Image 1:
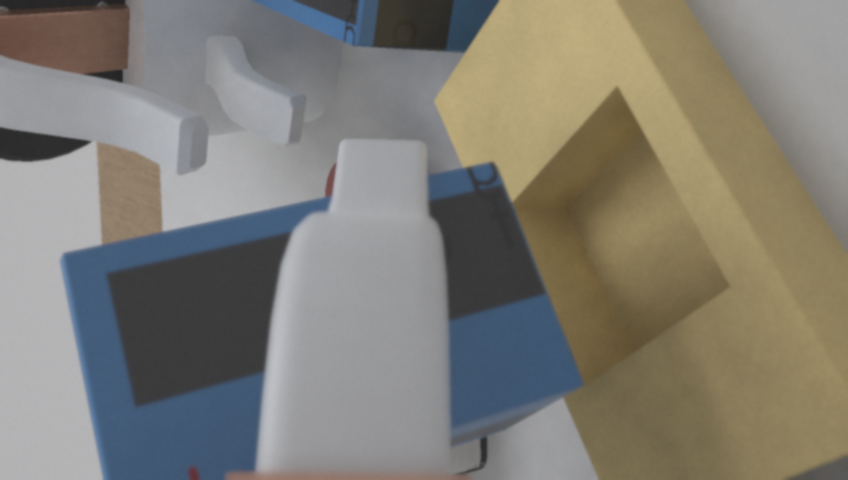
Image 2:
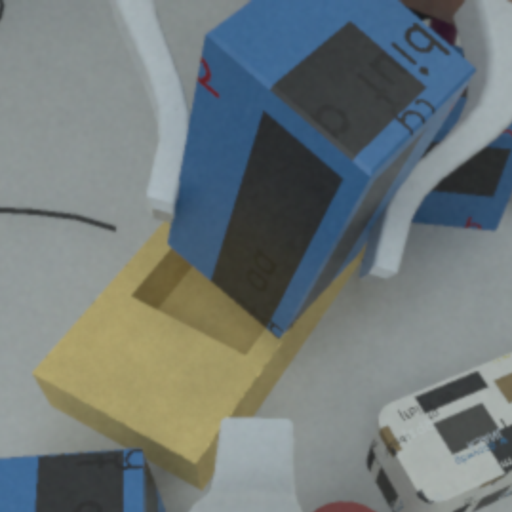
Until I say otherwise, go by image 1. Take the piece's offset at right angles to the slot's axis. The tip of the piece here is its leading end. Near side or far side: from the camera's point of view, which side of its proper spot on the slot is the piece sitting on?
Far side
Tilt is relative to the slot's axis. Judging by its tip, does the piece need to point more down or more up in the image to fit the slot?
down
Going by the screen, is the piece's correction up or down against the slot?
The correction is up on the screen.
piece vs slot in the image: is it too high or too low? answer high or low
low
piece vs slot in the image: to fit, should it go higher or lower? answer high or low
high
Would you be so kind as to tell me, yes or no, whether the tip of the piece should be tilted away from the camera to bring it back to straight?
Yes
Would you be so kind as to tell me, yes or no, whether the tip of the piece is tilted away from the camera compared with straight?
No
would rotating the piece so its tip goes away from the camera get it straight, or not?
yes
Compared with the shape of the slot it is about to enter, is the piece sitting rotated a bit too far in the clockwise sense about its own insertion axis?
Yes
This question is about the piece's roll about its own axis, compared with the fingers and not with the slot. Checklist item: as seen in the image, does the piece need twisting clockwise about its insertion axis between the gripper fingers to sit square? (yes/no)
No
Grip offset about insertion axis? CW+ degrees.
+29°
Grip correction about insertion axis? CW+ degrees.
-29°
